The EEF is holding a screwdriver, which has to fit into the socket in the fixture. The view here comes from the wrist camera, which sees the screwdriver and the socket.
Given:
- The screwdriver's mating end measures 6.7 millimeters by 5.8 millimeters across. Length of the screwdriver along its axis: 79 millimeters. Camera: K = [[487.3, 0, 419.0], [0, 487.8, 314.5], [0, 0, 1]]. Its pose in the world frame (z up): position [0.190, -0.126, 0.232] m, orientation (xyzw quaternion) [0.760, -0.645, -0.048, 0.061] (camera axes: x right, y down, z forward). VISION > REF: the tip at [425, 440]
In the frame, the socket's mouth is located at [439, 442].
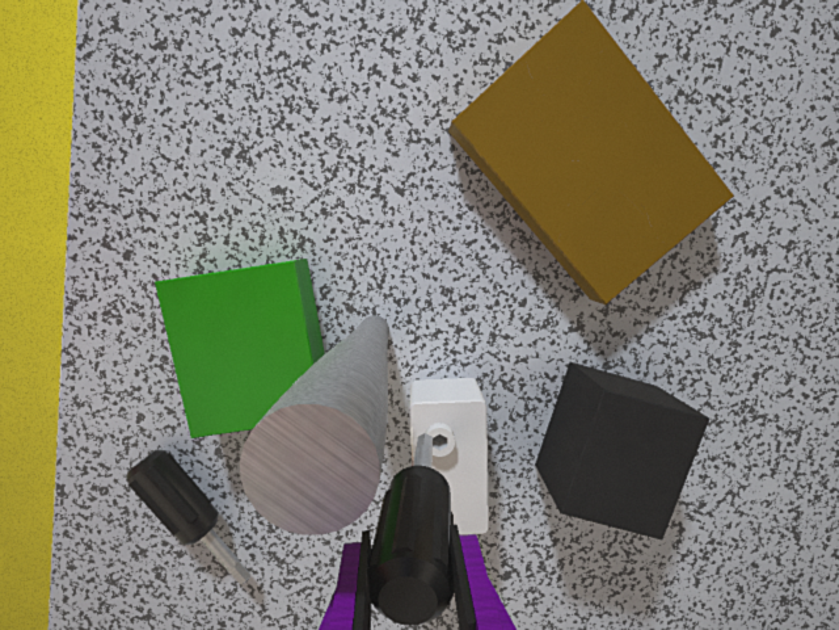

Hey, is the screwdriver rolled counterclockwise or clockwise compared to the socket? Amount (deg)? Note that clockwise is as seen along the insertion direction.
0°
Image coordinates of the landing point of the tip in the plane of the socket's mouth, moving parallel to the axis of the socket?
[425, 431]
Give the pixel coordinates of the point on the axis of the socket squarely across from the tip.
[440, 451]
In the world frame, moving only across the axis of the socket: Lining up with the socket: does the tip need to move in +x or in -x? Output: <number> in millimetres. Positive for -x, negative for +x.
3.8
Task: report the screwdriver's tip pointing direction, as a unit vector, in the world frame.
[0.11, -0.06, -0.99]
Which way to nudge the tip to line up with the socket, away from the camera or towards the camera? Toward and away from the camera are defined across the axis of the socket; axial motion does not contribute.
away
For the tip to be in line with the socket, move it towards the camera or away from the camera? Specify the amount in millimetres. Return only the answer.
away, 5.3 mm
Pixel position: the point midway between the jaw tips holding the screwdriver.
[411, 551]
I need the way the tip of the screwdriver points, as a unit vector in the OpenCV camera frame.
[0.07, -0.25, 0.97]
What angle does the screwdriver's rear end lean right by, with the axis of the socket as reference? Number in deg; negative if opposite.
-5
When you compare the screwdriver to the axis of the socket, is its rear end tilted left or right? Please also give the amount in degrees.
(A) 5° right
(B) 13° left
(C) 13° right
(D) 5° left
D
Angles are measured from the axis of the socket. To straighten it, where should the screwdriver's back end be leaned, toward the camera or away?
It should be leaned toward the camera.
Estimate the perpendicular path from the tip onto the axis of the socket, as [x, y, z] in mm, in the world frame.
[-3.8, -6.9, 0.0]
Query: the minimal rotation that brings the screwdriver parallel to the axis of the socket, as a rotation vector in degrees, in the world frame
[3, 6, 0]
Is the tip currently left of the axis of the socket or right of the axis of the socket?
left
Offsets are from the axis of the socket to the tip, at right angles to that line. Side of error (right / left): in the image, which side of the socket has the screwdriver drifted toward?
Left
